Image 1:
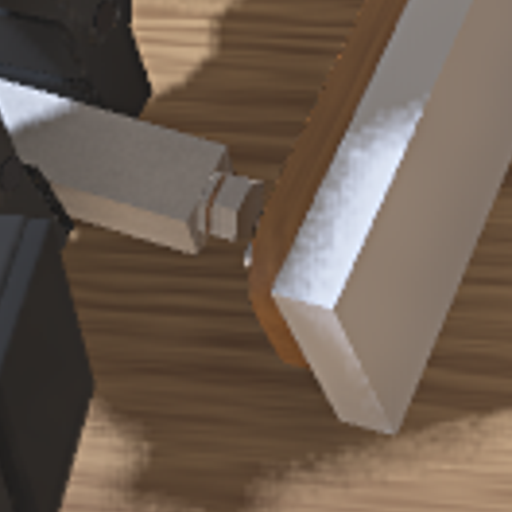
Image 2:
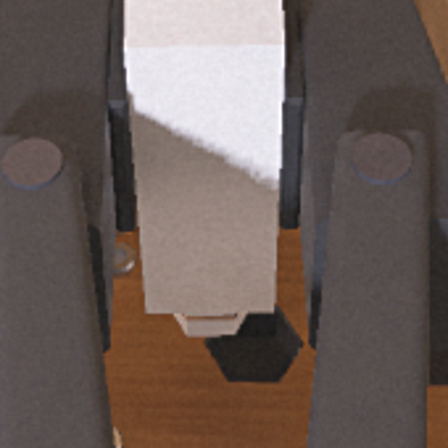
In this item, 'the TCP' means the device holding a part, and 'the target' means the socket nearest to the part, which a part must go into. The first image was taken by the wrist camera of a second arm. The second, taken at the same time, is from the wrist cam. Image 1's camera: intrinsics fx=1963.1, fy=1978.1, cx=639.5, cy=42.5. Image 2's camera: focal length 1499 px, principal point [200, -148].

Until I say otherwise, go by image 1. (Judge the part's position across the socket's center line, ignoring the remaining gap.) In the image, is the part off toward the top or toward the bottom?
Bottom
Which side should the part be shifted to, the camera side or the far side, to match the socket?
The far side, 3 mm.
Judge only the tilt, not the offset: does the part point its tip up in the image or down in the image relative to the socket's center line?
Down
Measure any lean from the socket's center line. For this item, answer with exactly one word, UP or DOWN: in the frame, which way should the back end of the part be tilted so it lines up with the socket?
DOWN
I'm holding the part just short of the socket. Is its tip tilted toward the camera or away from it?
Away from the camera.
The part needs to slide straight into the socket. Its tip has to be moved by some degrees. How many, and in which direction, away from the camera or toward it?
5 degrees, toward the camera.
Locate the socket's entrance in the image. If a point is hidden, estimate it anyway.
[329, 204]
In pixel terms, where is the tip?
[249, 212]
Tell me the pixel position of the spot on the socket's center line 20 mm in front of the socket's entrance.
[200, 173]
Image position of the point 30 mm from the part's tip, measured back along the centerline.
[52, 153]
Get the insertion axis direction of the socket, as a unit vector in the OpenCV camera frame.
[0.94, 0.20, -0.26]
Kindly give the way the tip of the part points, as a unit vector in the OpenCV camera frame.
[0.95, 0.26, -0.18]
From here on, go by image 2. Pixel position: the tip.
[210, 299]
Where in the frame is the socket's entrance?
[253, 343]
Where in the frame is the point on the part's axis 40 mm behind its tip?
[205, 62]
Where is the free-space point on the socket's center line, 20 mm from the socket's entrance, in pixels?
[255, 228]
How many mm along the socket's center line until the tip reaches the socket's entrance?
10 mm
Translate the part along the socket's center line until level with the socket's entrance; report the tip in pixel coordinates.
[211, 353]
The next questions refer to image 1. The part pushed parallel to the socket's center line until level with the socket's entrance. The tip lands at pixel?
[313, 228]
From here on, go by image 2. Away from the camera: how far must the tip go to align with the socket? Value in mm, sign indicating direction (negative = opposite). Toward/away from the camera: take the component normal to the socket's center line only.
+1
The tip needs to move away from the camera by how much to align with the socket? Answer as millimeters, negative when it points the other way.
+1
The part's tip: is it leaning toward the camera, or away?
away
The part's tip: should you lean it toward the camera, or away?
toward
